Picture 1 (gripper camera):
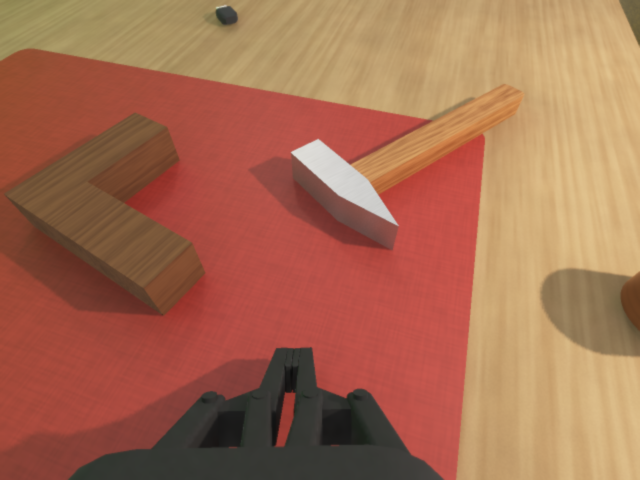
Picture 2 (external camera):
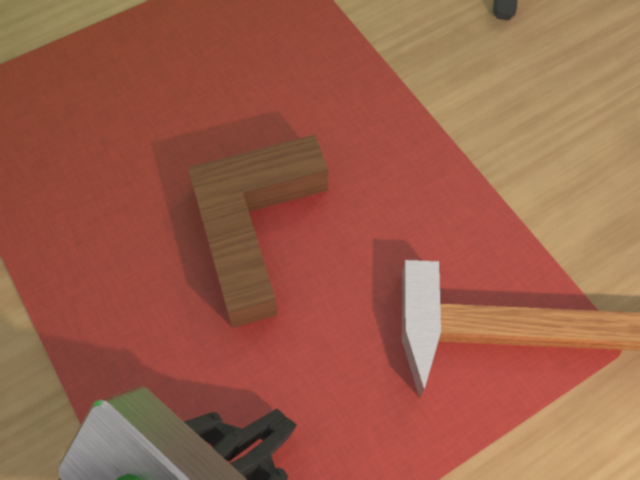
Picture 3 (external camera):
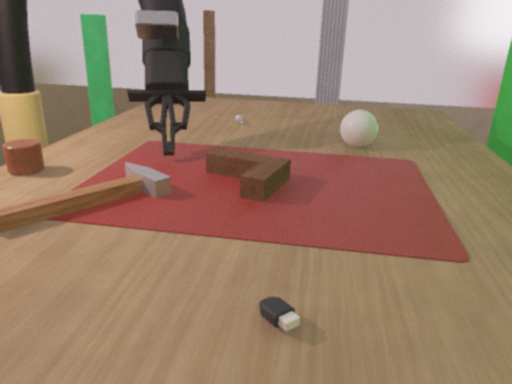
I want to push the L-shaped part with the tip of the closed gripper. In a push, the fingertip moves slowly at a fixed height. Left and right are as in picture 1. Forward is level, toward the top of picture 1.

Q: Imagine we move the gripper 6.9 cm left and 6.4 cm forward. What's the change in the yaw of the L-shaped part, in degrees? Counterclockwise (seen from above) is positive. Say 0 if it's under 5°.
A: 0

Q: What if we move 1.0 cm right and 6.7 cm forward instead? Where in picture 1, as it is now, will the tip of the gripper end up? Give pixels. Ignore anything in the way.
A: [317, 236]
